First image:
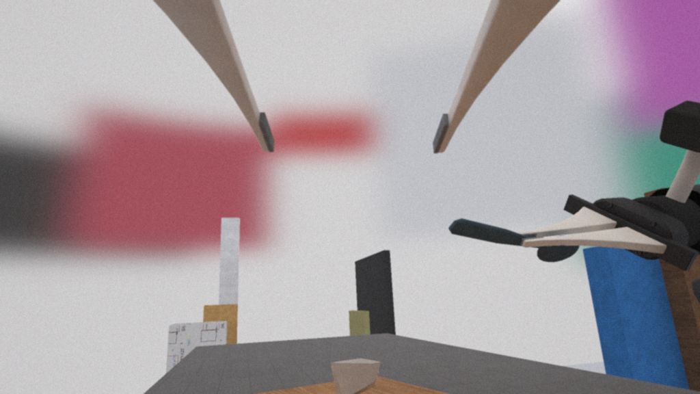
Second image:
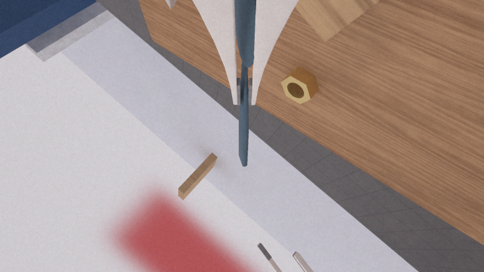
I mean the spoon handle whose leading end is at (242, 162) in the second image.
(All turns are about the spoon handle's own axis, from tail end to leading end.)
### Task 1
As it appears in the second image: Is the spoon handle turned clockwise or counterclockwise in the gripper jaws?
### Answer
Counterclockwise
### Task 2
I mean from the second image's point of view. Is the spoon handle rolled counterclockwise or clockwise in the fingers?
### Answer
Counterclockwise
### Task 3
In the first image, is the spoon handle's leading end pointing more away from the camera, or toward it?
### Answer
Toward
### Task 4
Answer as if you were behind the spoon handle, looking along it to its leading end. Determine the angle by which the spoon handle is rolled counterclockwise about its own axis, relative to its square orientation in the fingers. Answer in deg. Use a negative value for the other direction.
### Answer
17
